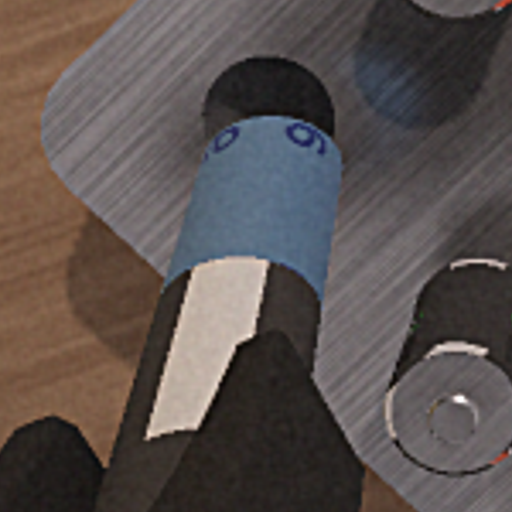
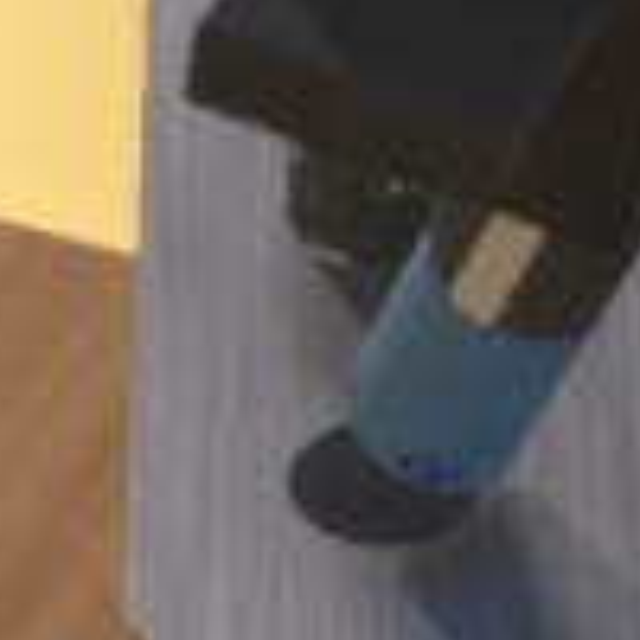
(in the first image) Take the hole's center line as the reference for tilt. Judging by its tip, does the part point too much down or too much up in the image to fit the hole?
up
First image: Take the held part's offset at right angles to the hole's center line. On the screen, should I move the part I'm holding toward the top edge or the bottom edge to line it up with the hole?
top
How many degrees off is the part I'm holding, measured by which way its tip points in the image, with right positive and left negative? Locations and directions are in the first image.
-8°
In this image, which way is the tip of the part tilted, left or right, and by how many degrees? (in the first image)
Left, 8 degrees
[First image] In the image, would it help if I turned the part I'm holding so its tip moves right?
Yes
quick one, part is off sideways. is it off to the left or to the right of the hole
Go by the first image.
to the right
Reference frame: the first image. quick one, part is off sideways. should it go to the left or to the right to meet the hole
to the left
